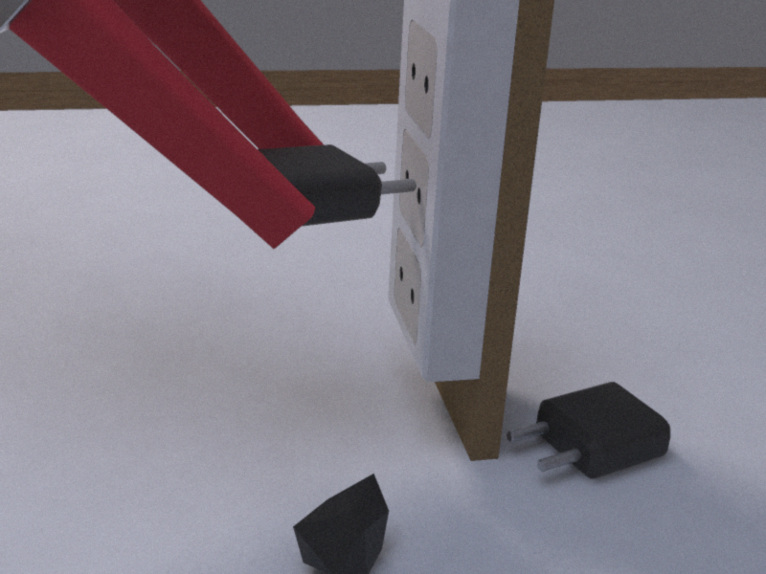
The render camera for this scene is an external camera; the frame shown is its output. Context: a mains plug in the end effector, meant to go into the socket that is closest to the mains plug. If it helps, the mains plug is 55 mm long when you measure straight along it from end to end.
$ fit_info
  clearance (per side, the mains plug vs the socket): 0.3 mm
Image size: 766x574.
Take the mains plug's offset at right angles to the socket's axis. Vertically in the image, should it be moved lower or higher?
Lower

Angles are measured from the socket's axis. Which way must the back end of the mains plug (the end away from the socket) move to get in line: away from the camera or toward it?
Away from the camera

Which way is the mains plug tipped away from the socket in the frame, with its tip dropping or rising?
rising

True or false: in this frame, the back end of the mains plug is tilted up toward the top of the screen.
False
